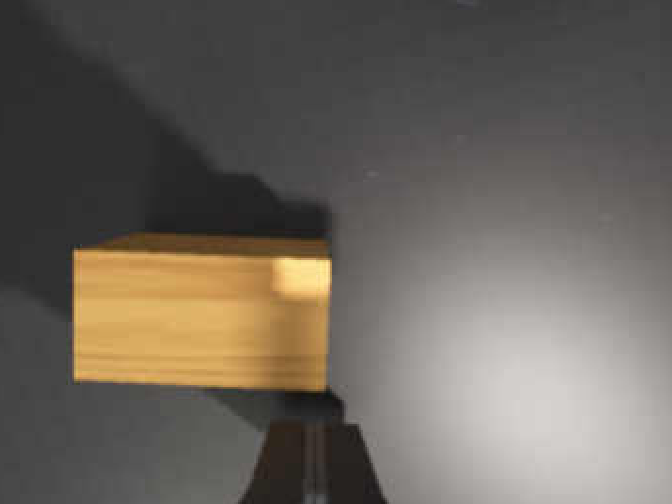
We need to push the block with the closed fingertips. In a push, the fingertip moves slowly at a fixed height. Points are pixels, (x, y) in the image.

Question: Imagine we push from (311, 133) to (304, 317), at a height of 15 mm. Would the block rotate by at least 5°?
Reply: Yes.
